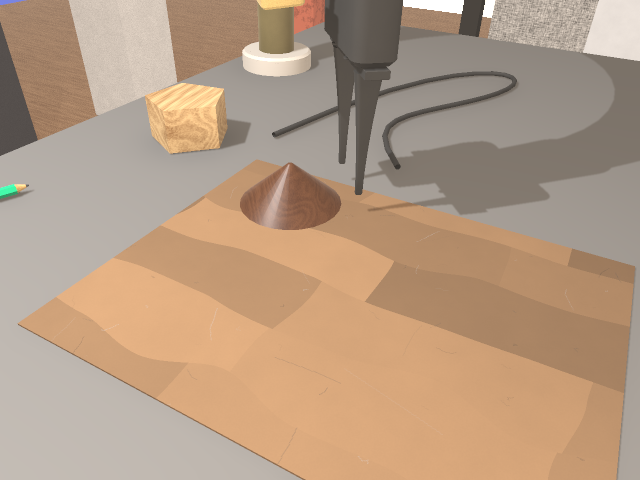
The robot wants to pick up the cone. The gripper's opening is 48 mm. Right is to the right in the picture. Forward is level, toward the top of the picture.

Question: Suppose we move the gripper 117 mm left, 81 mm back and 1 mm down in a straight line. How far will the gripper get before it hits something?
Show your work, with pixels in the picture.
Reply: Path of the gripper's tip: (349, 177) to (178, 235)
Height above the table: 16 mm to 15 mm
After 31 mm, a finger hits the cone at (308, 173).
Answer: About 31 mm
